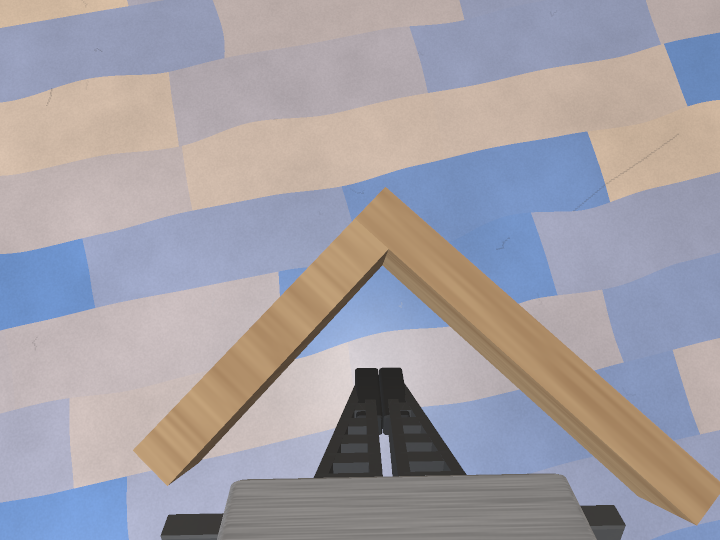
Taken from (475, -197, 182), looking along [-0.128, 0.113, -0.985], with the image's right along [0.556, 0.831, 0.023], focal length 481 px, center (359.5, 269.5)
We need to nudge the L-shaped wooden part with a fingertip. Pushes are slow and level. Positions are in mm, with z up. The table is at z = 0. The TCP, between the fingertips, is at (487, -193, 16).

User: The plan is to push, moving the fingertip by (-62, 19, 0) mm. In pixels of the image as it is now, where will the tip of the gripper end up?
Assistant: (325, 200)

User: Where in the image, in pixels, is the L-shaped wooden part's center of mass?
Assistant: (416, 347)

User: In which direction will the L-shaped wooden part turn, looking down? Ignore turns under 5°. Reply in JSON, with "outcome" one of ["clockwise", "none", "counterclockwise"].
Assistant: {"outcome": "clockwise"}
